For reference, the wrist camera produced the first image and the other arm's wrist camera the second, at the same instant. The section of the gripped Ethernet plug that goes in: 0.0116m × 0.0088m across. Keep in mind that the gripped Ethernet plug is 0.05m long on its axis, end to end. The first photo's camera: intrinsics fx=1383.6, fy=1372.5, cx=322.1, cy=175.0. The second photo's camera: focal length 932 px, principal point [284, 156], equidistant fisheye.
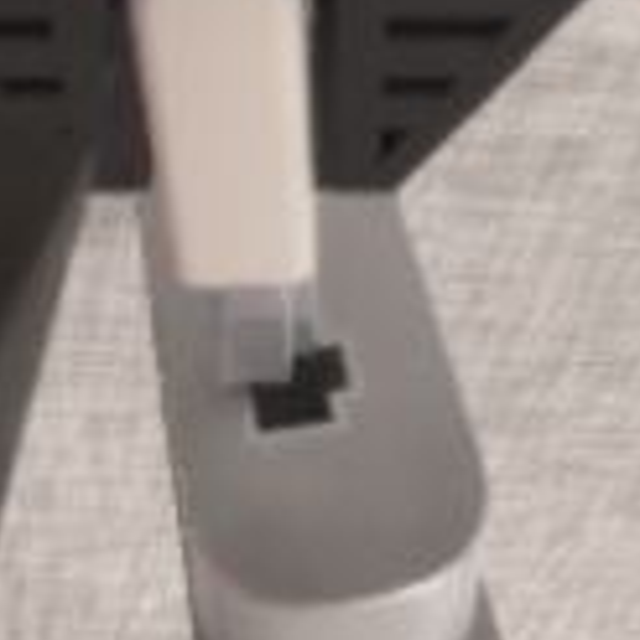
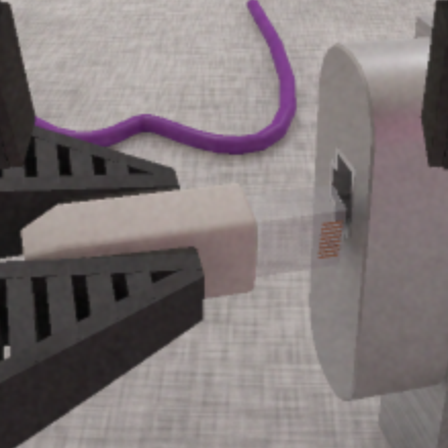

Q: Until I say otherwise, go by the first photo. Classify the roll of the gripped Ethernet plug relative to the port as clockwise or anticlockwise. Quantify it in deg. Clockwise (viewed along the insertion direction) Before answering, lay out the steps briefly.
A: Across its tip, its midline runs from [210, 336] to [304, 334]
Matched to the port, that would run from [211, 343] to [303, 327]
So it's rolled about 11° clockwise
Answer: 11° clockwise
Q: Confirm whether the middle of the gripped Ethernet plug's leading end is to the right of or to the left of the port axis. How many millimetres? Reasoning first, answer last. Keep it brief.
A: Tip at [257, 335], port at [285, 375]
Gap along the axis ≈ 1.5 mm
Pushed straight in, it lands at [258, 345]
Its miss has a component of 26.1 px to the left
Scale that way ≈ 10.66 px/mm
Offset = 26.1 / 10.66 = 2.4 mm
Answer: 2.4 mm left
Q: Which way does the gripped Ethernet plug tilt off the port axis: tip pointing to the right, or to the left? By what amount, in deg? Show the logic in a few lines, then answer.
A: Tip at [257, 335]
30 mm back along its center line: [232, 94]
If it were straight, that would be at [245, 95]
The difference has a component of 12.3 px to the left
At about 12.68 px/mm, that's 12.3 / 12.68 = 1.0 mm
Its rear end leans asin(1.0 / 30) = 2° that way, so its tip points to the right
Answer: 2° right
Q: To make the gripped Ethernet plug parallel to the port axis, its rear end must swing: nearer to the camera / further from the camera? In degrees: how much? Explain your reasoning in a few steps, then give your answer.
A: Tip at [257, 335]
30 mm back along its center line: [232, 94]
If it were straight, that would be at [245, 95]
The difference has a component of 1.5 px further from the camera
At about 8.18 px/mm, that's 1.5 / 8.18 = 0.2 mm
Its rear end leans asin(0.2 / 30) = 0° that way
Answer: 0°
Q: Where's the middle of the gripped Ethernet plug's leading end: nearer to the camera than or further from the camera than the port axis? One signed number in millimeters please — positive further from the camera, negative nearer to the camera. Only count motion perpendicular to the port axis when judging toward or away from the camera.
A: +3.7
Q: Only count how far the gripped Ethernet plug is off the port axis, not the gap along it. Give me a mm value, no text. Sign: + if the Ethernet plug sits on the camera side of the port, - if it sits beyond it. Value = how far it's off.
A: -3.7
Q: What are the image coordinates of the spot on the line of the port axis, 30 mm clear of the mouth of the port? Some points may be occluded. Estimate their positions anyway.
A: [278, 139]
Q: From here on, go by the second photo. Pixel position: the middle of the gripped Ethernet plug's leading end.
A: [336, 224]
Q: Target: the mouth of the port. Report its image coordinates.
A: [343, 196]
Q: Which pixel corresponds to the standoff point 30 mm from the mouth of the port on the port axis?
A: [158, 215]
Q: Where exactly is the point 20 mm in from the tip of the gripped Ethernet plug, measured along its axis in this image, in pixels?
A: [216, 241]
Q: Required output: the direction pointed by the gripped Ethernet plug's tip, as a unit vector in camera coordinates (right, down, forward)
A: [0.96, -0.11, 0.27]
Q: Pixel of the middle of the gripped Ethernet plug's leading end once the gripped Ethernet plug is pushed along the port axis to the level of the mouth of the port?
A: [345, 223]
